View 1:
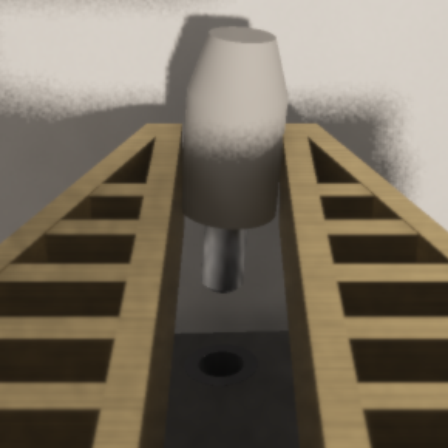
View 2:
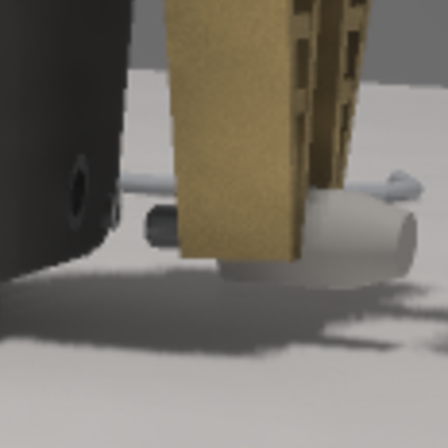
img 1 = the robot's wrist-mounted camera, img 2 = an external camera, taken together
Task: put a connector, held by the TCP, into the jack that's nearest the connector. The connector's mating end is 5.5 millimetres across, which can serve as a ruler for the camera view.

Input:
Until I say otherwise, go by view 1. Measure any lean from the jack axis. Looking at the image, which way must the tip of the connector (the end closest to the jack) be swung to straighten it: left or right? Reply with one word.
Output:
right

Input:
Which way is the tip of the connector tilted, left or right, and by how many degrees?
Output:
Left, 6 degrees

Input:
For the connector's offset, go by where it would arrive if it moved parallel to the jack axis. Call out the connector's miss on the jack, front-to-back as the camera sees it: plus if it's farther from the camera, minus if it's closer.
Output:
+3.4 mm

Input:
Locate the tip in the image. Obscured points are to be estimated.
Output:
(221, 286)

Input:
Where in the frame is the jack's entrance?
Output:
(221, 364)

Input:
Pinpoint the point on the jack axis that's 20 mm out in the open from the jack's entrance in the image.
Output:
(216, 224)

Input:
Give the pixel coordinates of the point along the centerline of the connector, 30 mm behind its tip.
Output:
(240, 61)

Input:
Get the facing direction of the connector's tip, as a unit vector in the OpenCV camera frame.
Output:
[-0.08, 0.92, 0.38]

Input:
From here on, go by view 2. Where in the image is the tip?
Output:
(149, 225)

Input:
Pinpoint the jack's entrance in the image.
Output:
(77, 192)

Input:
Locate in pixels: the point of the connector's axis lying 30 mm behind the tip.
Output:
(381, 243)

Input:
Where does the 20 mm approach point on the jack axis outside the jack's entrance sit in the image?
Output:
(233, 203)

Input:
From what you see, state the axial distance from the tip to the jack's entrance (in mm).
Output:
9.7 mm

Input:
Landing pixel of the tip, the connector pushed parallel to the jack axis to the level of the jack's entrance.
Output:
(74, 219)

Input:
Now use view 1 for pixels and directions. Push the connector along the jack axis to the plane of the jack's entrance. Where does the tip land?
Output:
(223, 350)

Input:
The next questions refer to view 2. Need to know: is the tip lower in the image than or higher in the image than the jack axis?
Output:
Lower

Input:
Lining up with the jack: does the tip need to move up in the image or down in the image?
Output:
Up
